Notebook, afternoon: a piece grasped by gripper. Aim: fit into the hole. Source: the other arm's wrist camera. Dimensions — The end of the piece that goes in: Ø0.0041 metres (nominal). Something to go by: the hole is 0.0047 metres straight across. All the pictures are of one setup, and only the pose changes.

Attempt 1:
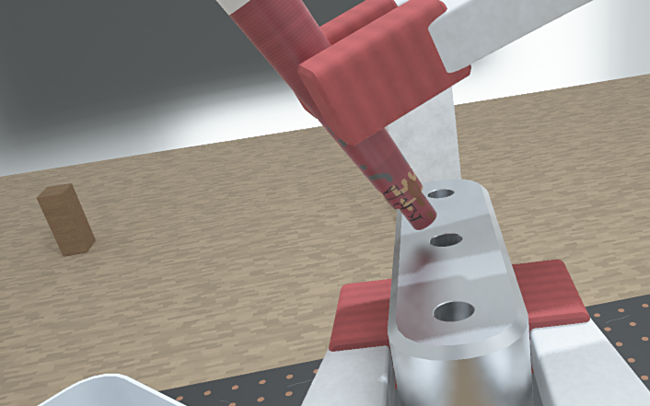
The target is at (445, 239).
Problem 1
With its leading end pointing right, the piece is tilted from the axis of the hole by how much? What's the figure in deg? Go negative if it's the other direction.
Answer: 26.1
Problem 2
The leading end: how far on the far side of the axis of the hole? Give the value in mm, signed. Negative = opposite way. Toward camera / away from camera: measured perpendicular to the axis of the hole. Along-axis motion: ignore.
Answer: 2
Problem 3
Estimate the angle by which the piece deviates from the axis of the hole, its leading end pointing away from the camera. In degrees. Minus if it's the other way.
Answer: 8.3
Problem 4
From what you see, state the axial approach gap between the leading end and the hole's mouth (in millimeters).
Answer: 2 mm

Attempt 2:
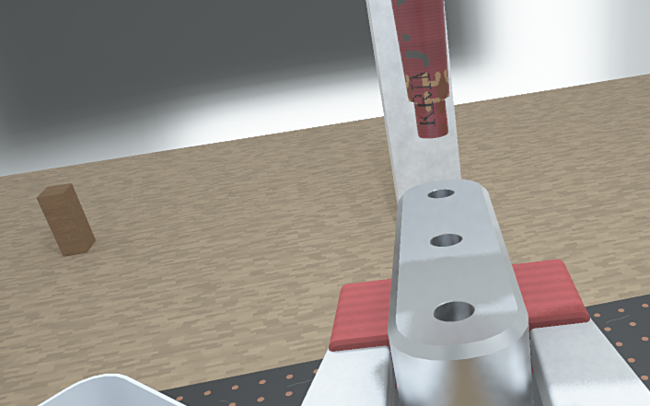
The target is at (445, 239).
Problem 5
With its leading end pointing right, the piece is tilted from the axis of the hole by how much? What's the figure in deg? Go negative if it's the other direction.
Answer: 0.0
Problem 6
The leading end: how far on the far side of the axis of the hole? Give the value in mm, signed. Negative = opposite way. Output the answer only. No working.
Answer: 0
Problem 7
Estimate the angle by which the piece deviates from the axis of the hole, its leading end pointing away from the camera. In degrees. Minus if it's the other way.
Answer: 0.0
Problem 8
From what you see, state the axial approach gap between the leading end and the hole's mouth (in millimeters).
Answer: 15 mm

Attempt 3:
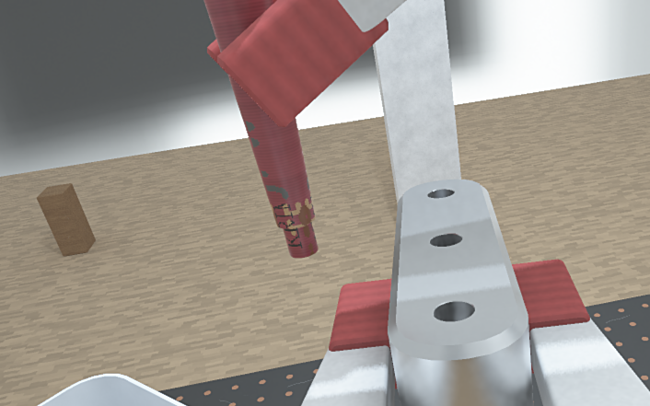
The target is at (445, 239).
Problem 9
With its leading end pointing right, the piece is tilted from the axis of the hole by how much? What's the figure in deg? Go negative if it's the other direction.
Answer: 1.5
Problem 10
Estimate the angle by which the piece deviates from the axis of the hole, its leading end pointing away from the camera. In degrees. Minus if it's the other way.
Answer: 0.4
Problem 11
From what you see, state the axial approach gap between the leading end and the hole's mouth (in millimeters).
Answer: 1 mm

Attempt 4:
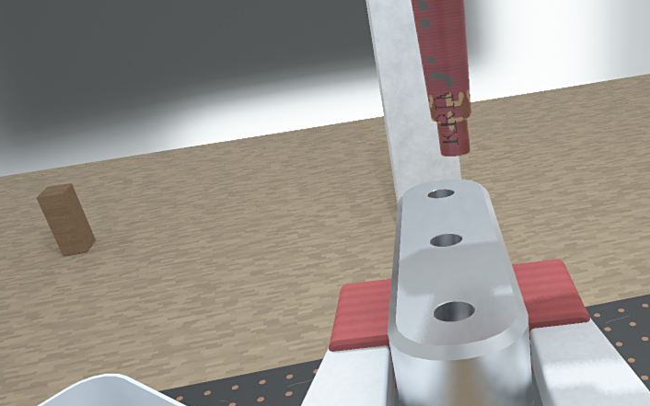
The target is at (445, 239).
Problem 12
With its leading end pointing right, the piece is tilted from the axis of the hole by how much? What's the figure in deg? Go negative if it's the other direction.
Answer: 0.7
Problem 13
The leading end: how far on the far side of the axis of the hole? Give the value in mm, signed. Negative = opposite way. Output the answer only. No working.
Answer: 1
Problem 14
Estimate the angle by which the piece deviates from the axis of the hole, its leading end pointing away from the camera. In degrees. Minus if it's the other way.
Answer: -1.7
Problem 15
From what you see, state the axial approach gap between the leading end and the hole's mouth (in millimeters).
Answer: 12 mm
